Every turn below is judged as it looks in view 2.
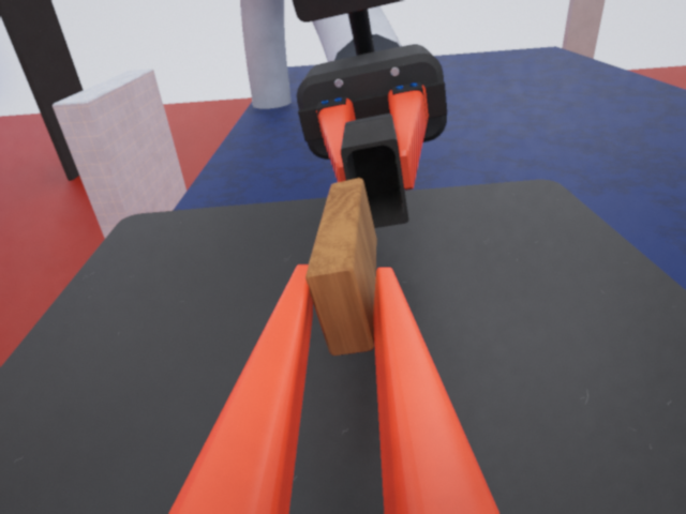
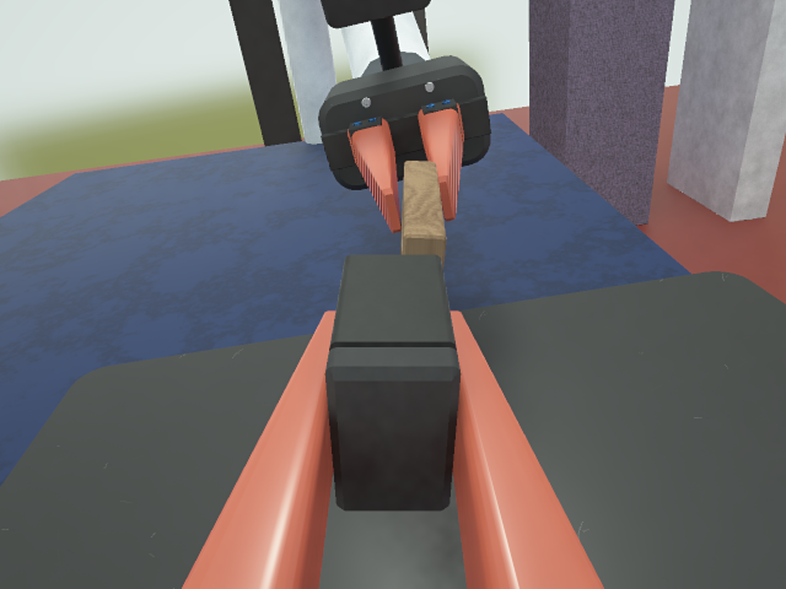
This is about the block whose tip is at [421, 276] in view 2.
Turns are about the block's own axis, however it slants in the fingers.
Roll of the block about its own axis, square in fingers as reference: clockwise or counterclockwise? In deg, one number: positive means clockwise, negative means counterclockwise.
15
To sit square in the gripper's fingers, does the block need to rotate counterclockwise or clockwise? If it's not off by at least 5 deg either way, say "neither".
counterclockwise
